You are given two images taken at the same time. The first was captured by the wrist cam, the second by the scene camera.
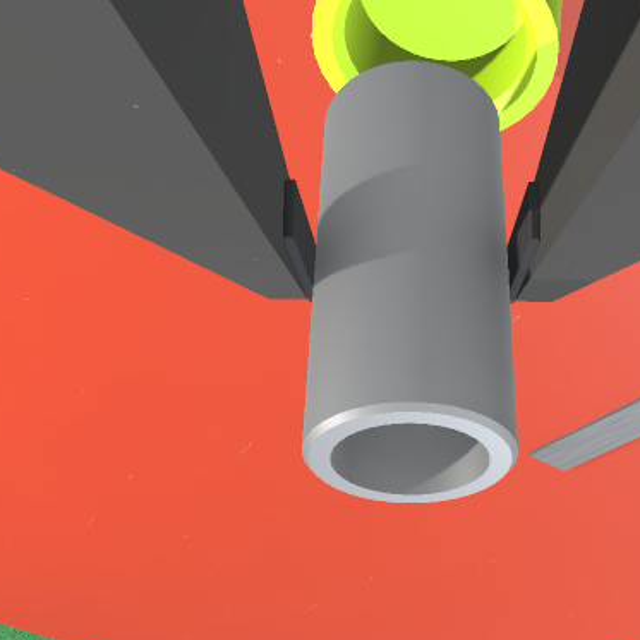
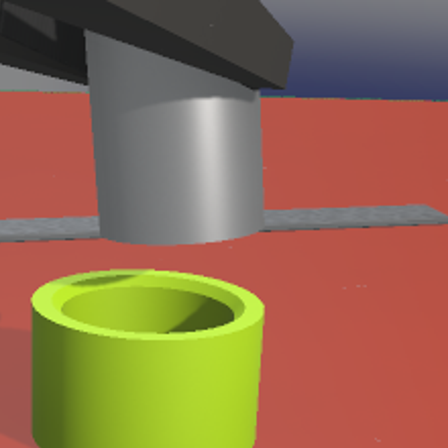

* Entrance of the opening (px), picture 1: [433, 50]
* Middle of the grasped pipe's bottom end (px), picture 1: [412, 132]
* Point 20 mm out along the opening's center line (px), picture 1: [421, 126]
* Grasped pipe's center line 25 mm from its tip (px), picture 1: [411, 234]
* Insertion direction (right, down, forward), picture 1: [0.12, -0.86, 0.49]
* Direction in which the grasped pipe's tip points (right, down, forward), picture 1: [0.00, -0.87, 0.49]
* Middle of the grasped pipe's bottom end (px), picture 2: [182, 228]
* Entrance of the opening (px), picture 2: [148, 302]
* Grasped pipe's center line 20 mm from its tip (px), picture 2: [176, 127]
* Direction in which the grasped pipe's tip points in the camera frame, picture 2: [0.04, 0.93, 0.35]
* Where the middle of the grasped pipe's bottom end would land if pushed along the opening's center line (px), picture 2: [179, 297]
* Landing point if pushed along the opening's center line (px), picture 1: [421, 79]
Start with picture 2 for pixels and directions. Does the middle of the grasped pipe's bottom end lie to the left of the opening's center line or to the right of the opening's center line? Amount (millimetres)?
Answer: 6.2 mm right
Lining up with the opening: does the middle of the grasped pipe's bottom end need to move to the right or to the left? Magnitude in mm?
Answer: 6.2 mm left
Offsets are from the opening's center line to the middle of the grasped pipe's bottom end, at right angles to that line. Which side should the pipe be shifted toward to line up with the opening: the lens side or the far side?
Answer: the lens side
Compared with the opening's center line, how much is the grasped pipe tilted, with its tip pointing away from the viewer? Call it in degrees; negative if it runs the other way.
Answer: -4.1
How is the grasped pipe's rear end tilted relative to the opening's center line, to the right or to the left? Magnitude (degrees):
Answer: 5.7° left
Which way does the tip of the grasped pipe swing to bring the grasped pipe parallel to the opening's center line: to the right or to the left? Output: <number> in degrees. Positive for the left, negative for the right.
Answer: 5.7
